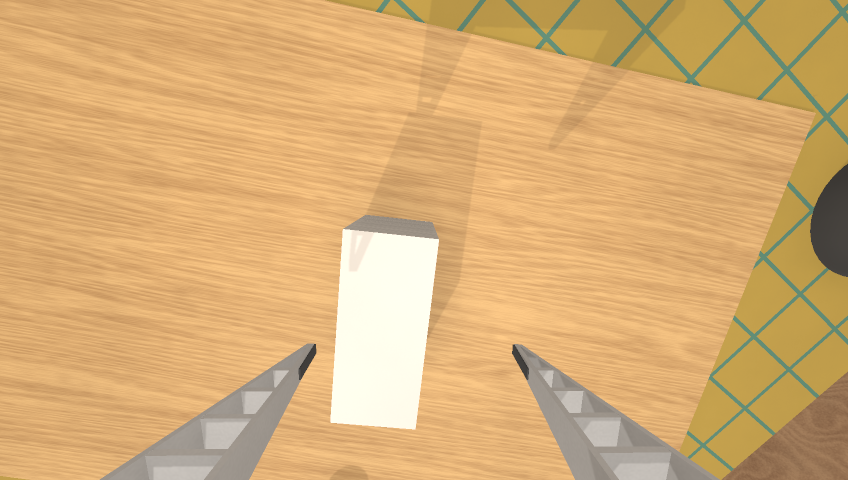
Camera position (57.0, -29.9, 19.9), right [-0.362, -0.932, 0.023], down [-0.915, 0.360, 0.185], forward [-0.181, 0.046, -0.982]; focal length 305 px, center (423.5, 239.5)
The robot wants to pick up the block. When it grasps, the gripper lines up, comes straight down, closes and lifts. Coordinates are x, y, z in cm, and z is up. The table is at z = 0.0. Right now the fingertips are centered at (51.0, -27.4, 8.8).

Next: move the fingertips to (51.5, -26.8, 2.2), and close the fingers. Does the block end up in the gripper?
Yes.

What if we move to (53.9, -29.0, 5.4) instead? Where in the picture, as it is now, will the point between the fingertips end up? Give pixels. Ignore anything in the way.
(423, 248)

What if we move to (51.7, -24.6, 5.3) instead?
(357, 318)
